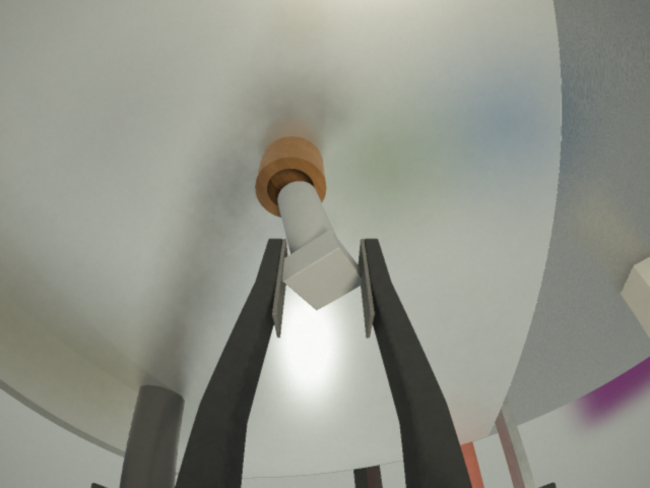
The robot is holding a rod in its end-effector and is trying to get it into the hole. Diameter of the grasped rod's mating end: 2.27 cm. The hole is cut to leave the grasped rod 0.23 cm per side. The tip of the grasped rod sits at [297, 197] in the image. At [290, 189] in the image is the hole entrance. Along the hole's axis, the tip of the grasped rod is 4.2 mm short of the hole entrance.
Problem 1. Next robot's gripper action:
Swing the rod's back end 10° left, pivoting on its tip. Move the rod 3.9 mm left and 2.7 mm towards the camera. Then guide it straight in.
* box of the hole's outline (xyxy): [267, 168, 314, 209]
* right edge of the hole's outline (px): [314, 190]
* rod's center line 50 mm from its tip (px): [316, 254]
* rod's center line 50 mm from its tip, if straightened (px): [296, 257]
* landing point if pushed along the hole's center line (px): [297, 193]
